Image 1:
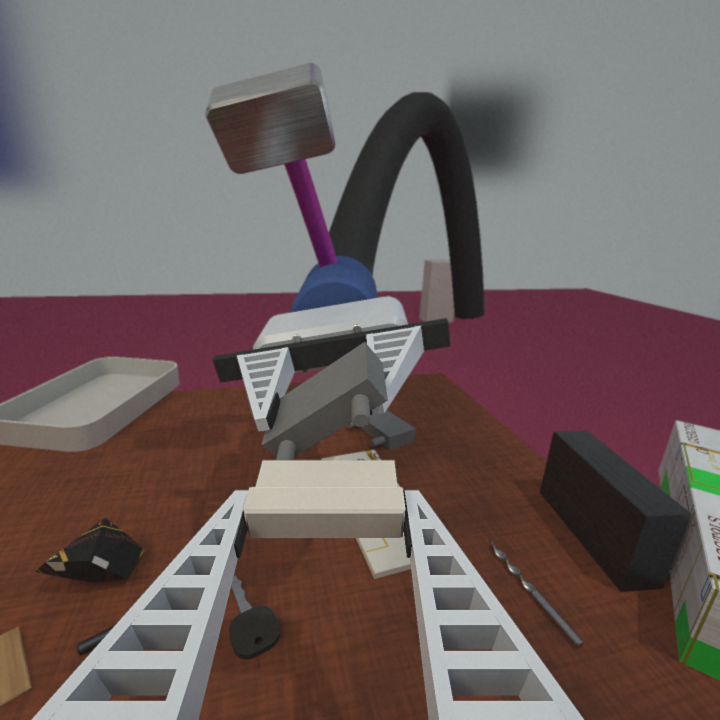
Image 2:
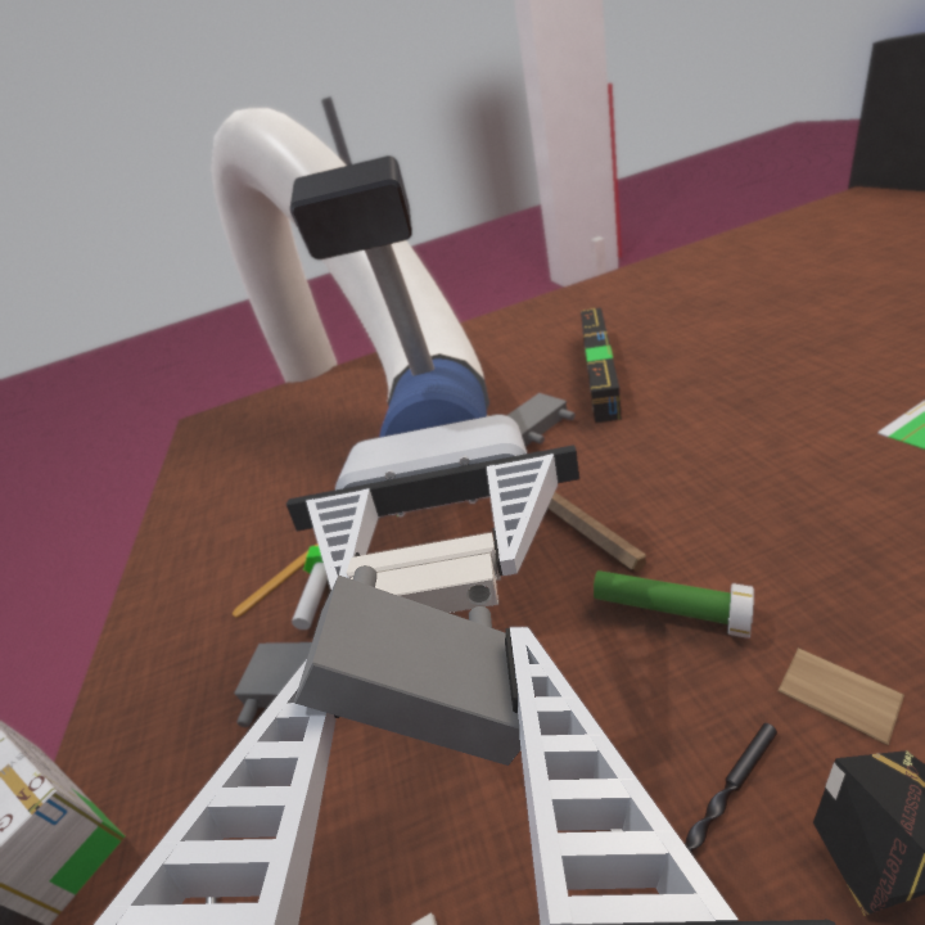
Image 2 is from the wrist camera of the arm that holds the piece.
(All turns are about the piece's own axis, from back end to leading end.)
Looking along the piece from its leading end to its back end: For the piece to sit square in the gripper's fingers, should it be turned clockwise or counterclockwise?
clockwise
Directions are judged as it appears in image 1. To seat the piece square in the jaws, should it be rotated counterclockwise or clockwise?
clockwise
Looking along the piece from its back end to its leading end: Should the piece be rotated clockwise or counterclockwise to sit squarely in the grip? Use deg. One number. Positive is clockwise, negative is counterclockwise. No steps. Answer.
-27
